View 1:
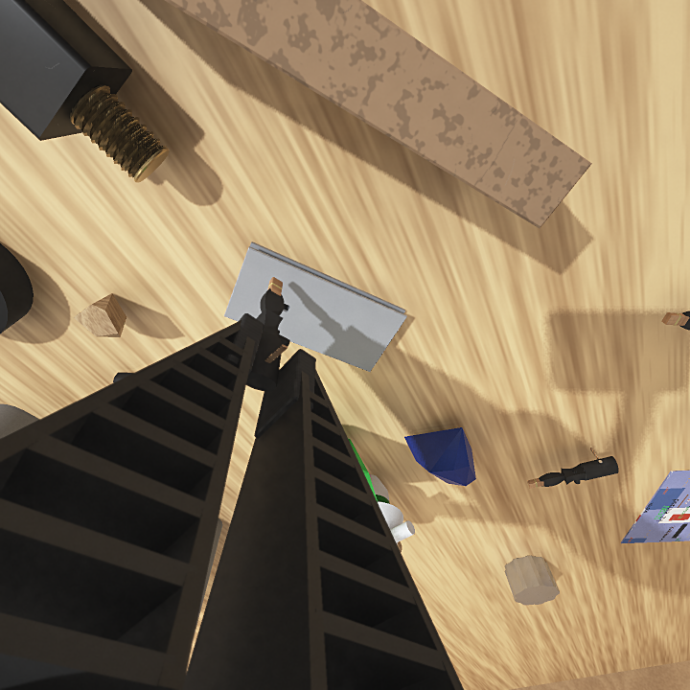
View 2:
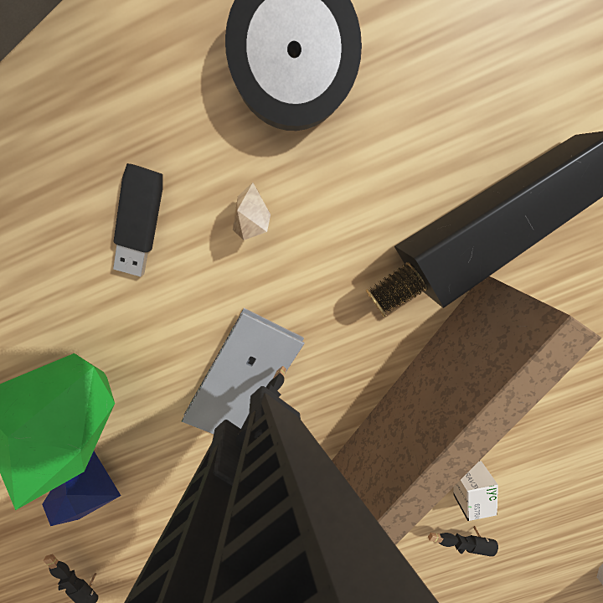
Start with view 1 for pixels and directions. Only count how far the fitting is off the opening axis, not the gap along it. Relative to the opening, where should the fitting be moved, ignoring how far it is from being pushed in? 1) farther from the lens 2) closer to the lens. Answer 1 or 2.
1
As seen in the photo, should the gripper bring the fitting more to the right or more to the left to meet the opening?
It should bring it more to the right.
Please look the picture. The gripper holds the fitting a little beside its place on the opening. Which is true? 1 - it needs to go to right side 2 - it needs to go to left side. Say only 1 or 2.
1
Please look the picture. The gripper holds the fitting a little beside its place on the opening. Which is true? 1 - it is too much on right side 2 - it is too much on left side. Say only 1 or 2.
2
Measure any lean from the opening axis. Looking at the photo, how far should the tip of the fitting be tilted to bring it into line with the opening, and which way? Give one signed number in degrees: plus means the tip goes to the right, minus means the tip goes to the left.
4°
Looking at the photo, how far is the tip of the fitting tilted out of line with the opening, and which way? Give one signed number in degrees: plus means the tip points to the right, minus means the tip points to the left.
-4°
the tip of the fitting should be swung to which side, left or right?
right
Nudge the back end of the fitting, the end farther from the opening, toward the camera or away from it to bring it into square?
Toward the camera
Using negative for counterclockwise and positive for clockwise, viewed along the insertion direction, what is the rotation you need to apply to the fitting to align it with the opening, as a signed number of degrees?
-15°
